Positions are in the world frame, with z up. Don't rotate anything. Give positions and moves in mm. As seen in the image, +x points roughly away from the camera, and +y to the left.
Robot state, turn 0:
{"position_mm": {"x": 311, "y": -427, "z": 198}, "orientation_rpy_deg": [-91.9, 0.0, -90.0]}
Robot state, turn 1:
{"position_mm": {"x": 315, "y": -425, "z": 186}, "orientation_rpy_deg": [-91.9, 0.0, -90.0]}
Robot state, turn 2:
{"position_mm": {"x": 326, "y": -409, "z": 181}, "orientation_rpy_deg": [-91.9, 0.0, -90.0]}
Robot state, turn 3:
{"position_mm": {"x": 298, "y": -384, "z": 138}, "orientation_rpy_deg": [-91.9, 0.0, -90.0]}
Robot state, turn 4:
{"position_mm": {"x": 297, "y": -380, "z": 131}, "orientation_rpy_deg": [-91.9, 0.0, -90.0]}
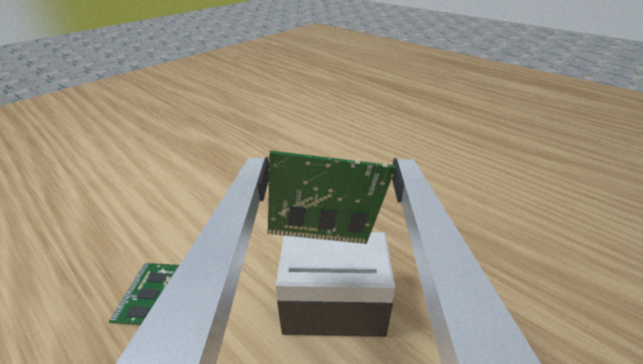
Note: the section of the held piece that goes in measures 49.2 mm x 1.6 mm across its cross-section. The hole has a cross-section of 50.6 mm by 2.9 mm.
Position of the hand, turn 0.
{"x": 311, "y": -427, "z": 198}

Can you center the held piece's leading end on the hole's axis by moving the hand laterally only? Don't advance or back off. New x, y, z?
{"x": 305, "y": -388, "z": 131}
